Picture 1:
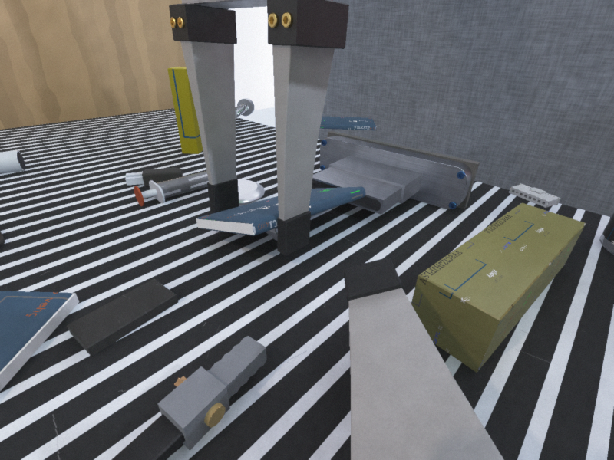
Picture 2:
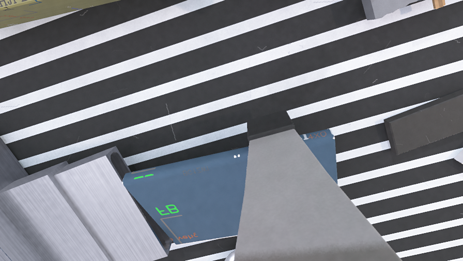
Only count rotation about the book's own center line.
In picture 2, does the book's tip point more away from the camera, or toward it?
away
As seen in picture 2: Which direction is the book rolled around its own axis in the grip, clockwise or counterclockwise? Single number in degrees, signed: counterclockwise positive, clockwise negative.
19
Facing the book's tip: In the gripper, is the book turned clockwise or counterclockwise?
clockwise
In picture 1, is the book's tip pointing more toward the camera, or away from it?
away
